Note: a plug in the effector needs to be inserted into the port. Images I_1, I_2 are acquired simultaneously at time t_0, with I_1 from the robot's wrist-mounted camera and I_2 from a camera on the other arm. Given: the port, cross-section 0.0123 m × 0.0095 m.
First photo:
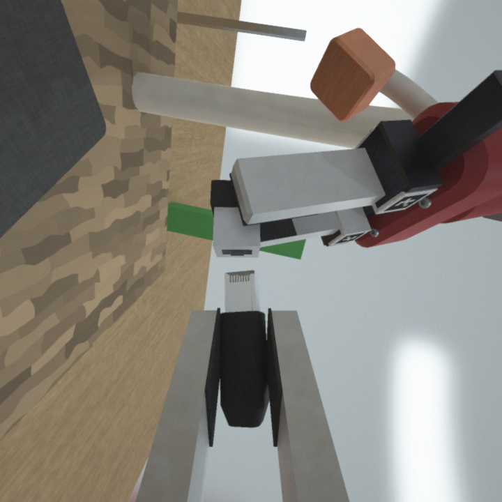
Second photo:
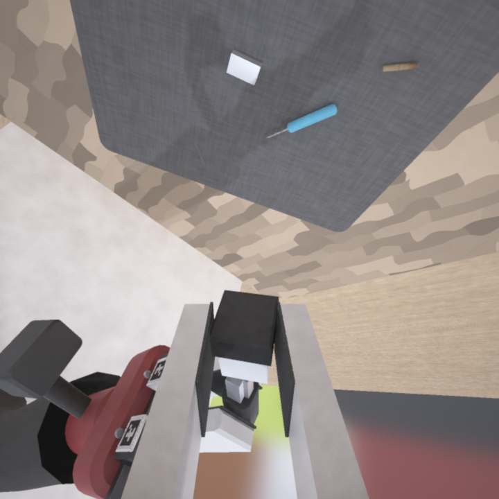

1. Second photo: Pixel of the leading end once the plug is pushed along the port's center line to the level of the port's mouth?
[237, 360]

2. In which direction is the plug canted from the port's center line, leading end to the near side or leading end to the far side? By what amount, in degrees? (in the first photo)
1° to the far side

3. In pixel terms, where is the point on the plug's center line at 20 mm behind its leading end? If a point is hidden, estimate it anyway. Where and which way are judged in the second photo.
[240, 393]

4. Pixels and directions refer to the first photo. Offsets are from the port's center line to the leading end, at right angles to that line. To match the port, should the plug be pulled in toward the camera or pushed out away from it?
Pushed out

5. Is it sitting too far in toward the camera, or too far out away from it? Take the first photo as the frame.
Too far in toward the camera

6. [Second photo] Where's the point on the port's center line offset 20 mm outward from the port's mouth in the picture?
[250, 379]

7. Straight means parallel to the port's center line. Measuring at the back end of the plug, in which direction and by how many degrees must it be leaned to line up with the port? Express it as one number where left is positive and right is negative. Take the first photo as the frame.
+2°

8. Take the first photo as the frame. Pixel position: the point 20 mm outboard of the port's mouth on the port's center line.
[236, 301]

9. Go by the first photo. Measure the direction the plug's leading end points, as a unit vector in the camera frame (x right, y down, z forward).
[-0.04, -0.95, 0.30]

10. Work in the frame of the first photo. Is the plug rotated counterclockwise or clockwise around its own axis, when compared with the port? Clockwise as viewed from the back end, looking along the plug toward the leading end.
Counterclockwise

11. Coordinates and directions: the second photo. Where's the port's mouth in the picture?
[248, 357]

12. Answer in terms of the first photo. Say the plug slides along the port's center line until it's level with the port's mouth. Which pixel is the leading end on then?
[241, 249]

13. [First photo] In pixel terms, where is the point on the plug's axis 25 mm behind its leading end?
[243, 341]

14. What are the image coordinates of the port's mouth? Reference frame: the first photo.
[237, 252]

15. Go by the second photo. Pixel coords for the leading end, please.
[238, 371]

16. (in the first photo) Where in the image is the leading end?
[241, 272]

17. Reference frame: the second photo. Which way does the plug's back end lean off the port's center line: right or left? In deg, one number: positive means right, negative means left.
-2

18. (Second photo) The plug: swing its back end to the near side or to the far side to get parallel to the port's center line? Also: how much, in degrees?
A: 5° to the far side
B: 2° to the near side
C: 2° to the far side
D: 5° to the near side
C
